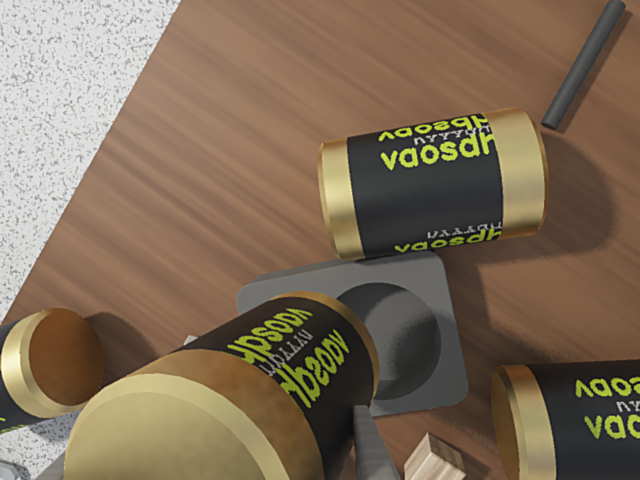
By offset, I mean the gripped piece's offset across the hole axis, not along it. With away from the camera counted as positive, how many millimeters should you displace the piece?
2.3 mm
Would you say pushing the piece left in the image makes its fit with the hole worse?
Yes
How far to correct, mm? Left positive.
-20.8 mm
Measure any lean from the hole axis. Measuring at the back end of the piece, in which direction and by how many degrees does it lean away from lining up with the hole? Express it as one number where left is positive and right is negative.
+9°
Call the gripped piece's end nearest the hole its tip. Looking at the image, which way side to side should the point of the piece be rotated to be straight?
Left
